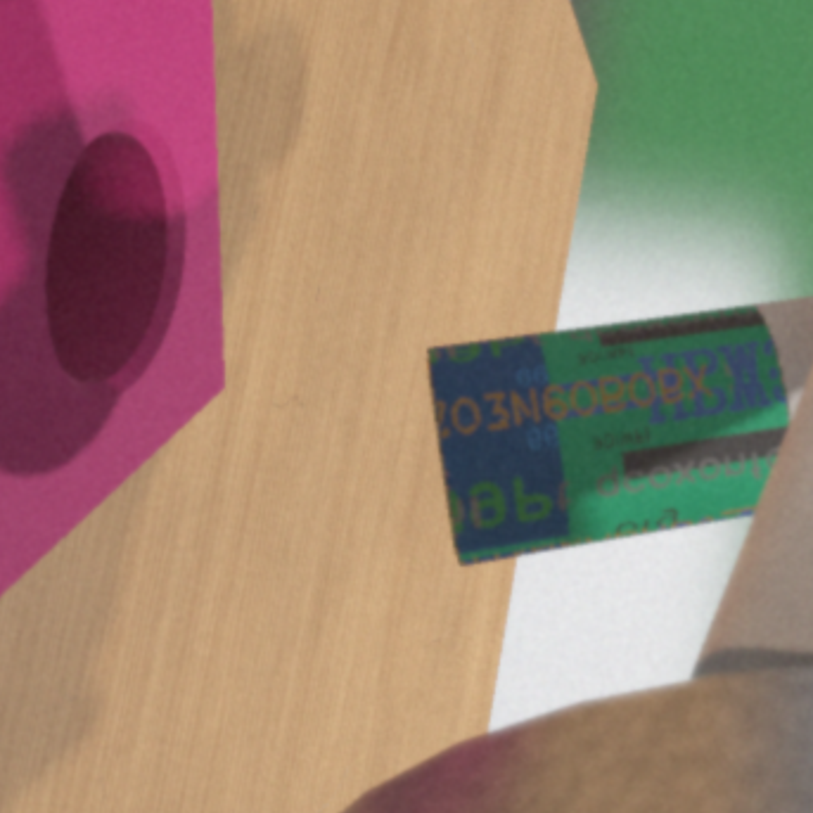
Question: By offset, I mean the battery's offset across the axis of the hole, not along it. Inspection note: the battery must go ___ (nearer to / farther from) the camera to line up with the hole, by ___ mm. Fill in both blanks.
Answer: Nearer to, 13.4 mm

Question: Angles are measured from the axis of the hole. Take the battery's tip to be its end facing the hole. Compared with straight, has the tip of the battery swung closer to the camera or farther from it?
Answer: closer

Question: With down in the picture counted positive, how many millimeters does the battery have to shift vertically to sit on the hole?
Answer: -13.8 mm

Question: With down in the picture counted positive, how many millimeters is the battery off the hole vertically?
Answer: 13.8 mm

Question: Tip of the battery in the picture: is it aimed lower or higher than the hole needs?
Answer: lower

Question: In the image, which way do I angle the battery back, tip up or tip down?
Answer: Tip up
